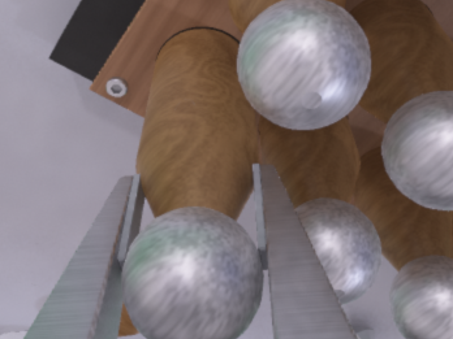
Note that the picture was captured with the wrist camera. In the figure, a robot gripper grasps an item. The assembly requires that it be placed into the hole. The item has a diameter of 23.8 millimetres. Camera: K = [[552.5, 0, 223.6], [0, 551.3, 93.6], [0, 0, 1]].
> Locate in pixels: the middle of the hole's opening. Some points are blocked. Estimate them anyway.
(203, 69)
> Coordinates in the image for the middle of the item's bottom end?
(202, 71)
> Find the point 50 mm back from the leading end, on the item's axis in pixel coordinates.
(196, 209)
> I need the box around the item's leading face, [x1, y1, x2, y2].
[157, 29, 247, 108]
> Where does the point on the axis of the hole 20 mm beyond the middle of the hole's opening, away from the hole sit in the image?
(200, 115)
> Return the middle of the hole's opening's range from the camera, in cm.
14.0 cm
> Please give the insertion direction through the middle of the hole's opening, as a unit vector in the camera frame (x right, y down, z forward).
[0.00, -0.55, 0.83]
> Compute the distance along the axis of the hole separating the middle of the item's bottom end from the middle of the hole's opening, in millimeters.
0.6 mm
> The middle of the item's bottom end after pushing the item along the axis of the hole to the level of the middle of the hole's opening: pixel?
(202, 69)
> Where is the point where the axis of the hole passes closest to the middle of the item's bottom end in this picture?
(203, 70)
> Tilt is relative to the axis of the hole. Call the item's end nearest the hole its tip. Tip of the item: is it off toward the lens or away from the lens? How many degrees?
Away from the lens, 2°
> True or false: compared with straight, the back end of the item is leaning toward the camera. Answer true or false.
true
